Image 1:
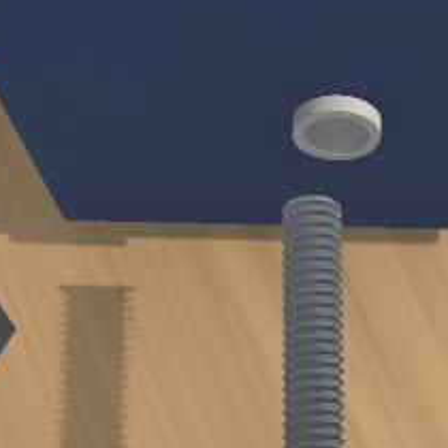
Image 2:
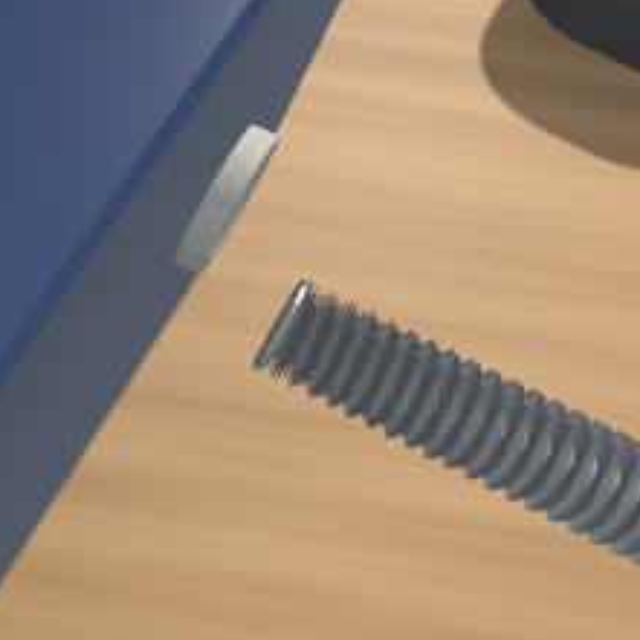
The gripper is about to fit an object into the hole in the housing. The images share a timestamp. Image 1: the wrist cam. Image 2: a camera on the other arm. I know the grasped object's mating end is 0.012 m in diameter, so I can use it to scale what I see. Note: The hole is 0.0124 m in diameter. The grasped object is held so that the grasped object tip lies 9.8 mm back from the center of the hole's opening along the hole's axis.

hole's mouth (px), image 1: [336, 136]
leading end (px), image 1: [311, 208]
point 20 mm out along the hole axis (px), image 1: [334, 236]
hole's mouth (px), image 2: [238, 208]
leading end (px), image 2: [276, 322]
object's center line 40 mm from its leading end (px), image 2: [630, 498]
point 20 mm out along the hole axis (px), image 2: [412, 296]
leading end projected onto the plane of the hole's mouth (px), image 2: [198, 281]
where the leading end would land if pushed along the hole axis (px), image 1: [313, 162]

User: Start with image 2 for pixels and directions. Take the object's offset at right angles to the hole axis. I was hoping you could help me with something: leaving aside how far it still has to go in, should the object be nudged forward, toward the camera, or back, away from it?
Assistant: forward

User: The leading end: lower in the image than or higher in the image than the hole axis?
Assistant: lower

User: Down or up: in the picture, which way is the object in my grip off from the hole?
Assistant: down

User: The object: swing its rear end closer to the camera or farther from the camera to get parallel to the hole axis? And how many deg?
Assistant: closer, 1.1°

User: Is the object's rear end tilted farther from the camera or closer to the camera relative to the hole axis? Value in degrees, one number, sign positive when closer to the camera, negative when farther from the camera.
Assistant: -1.1

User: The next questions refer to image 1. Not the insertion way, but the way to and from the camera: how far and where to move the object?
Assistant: 9.4 mm closer to the camera

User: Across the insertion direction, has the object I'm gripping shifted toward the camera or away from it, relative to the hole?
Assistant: It has shifted away from the camera.
